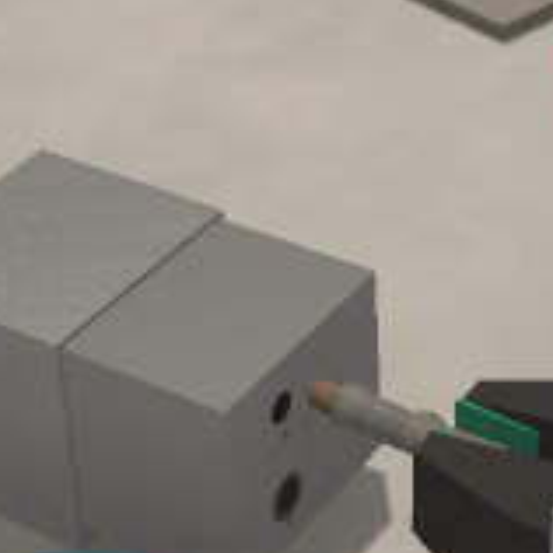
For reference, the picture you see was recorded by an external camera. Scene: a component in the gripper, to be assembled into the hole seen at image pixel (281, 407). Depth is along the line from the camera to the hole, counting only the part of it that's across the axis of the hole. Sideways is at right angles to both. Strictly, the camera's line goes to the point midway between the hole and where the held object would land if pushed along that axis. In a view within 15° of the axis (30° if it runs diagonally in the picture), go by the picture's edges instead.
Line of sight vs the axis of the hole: 62 deg
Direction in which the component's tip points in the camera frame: [-0.82, -0.21, 0.53]
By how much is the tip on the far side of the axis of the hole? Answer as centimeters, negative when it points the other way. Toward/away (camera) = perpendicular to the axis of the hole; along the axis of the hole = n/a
+0.71
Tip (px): [316, 392]
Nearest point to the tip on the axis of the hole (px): [289, 411]
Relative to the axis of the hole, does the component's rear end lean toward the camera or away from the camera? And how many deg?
Toward, 2 deg
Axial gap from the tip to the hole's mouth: 0.18 cm
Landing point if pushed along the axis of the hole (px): [307, 389]
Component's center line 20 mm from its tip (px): [407, 431]
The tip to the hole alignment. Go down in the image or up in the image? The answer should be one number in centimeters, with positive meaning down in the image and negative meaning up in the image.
+0.46
